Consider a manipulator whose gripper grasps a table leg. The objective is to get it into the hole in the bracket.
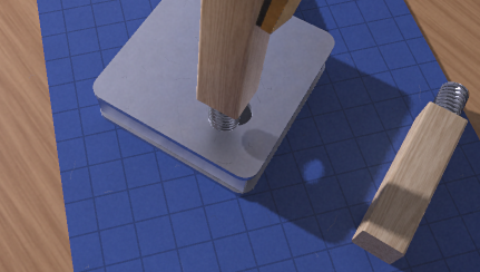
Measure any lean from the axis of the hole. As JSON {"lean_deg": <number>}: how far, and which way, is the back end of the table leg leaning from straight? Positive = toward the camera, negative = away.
{"lean_deg": -4}
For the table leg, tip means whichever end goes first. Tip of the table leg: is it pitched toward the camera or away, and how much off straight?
Toward, 4°
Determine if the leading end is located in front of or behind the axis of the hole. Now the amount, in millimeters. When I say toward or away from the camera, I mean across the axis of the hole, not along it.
in front, 10 mm
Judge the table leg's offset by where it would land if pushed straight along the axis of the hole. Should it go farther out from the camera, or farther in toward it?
Farther out from the camera, 10 mm.
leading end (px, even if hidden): [223, 118]
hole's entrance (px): [236, 111]
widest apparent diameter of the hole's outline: 32 px
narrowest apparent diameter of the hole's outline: 28 px
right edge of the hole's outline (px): [252, 113]
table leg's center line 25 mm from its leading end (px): [227, 89]
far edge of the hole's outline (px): [238, 97]
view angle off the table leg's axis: 32°
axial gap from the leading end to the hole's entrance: 9 mm
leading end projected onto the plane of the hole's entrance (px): [222, 127]
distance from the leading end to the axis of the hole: 12 mm
